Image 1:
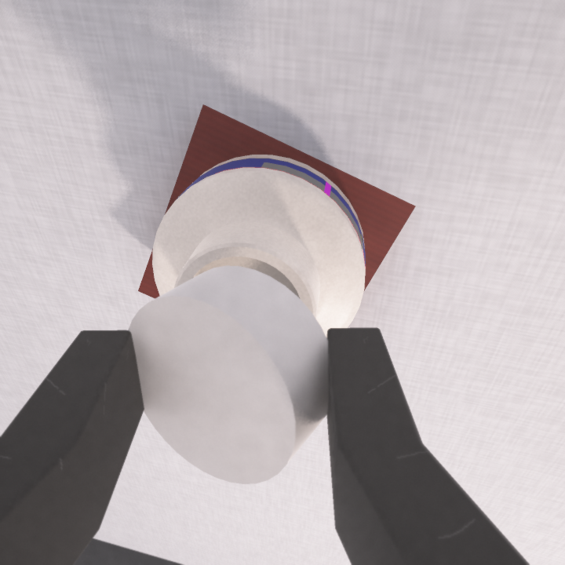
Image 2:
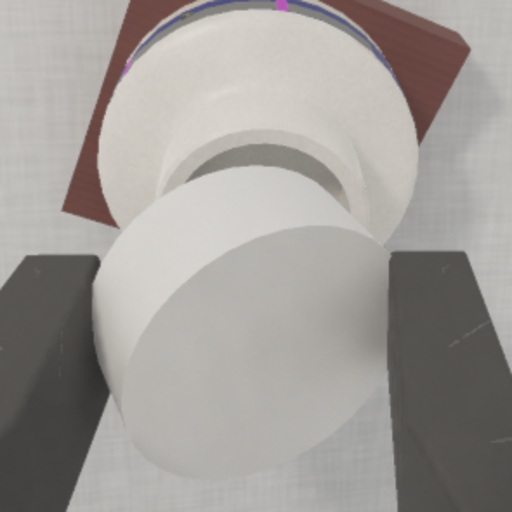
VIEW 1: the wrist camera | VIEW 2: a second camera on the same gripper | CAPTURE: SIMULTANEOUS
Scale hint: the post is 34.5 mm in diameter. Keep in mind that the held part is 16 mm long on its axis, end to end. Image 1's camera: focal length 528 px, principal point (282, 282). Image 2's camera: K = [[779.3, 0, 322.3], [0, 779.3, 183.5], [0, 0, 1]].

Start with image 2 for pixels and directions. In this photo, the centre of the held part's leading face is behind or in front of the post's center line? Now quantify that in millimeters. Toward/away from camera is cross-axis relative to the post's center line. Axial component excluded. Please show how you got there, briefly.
Image 2: leading end at (228, 289), post at (262, 223)
Image 1: leading end at (251, 354), post at (243, 311)
Let g be the gap along the axis, d the offset away from image 2's camera, and s the offset to the right in image 2
s ≈ -5.1 mm
In image 2 it looks 9.1 mm out along the axis: 0.53 g + 0.85 d + 0.03 s = 9.1
In image 1 it looks 7.7 mm out along the axis: 0.54 g - 0.8 d + 0.25 s = 7.7
Solving: g = 17.0 mm, d = 0.3 mm
Final answer: behind, 0.3 mm
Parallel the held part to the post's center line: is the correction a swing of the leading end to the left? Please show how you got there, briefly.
Leading end at (228, 289)
10 mm back along its center line: (257, 332)
If it were straight, that would be at (226, 336)
The difference has a component of 30.9 px to the right
At about 7.77 px/mm, that's 30.9 / 7.77 = 4.0 mm
Its back end leans asin(4.0 / 10) = 24° that way, so its leading end points to the left
Final answer: no
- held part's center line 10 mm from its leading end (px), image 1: (222, 378)
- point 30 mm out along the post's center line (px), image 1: (211, 393)
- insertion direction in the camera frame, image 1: [0.13, -0.46, 0.88]
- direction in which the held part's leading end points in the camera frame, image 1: [0.51, -0.36, 0.78]
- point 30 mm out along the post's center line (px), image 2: (267, 348)
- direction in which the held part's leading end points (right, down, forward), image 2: [-0.47, -0.46, 0.75]
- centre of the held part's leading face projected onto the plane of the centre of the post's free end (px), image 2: (230, 225)
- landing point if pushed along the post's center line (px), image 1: (264, 312)
